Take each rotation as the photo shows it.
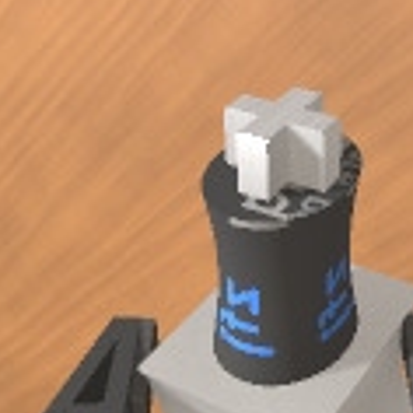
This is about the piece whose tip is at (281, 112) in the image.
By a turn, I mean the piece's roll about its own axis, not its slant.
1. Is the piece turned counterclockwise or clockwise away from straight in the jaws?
Clockwise
